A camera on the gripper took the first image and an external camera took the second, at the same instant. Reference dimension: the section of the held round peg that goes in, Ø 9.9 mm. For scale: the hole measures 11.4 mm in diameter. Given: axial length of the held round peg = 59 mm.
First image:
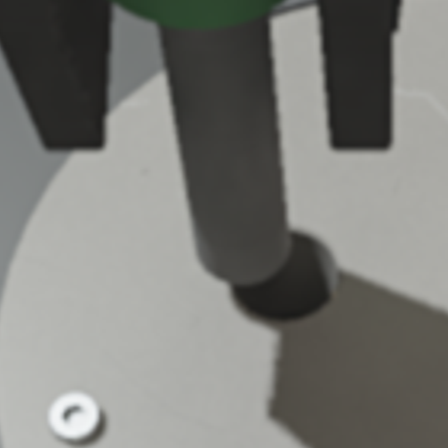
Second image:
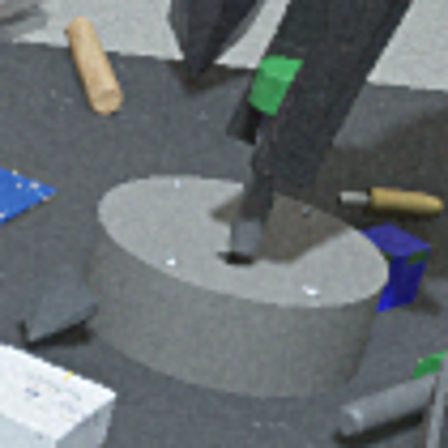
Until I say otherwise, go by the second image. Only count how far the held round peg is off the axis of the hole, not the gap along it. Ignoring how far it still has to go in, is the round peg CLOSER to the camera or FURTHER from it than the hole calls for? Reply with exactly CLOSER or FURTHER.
CLOSER

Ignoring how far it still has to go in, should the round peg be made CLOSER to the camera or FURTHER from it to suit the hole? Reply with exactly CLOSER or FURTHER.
FURTHER

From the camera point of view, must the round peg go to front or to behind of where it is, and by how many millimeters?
To behind, 3.7 mm

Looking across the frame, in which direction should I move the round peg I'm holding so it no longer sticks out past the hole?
To the left.

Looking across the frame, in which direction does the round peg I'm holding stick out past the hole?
To the right.
